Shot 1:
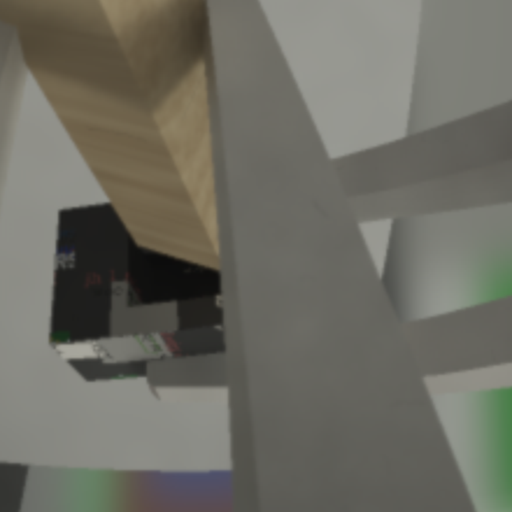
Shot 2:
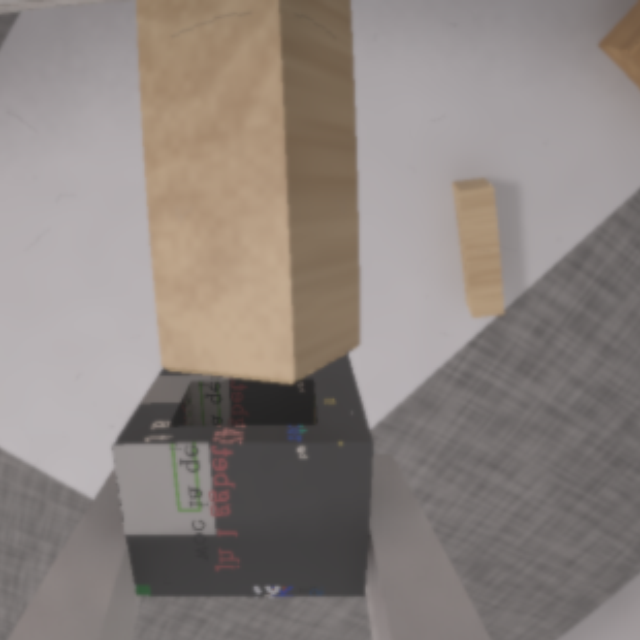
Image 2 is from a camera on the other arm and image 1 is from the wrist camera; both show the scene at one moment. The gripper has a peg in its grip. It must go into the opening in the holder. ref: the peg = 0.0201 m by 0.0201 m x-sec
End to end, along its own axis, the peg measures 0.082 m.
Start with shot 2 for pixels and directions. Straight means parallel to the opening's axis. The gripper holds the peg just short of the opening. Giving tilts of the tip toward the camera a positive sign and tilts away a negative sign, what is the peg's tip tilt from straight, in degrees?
+2°
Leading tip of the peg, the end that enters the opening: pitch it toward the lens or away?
Away
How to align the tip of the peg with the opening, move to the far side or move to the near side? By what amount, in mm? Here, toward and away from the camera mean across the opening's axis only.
far side, 8 mm
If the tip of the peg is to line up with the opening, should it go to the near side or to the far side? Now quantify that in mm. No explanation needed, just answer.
far side, 8 mm
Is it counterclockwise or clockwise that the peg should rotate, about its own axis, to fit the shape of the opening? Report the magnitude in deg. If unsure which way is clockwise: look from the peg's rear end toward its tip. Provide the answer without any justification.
counterclockwise, 28°
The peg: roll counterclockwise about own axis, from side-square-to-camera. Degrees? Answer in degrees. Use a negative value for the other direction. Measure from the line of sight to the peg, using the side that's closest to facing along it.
-31
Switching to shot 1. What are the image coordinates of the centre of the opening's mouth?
(174, 258)
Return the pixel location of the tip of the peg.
(201, 218)
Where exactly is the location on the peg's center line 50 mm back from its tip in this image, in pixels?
(127, 59)
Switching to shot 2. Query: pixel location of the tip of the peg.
(264, 359)
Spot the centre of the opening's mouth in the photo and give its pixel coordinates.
(247, 400)
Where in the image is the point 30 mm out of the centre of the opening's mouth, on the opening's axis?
(240, 204)
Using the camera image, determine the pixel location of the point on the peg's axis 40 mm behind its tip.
(250, 68)
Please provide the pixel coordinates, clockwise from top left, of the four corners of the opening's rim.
(190, 381), (314, 379), (317, 424), (168, 427)
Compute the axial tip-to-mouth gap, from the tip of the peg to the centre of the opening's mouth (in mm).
9 mm
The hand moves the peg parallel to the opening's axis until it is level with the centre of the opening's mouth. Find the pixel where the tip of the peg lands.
(266, 418)
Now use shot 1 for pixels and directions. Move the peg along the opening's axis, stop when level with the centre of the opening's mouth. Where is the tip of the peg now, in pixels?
(209, 239)
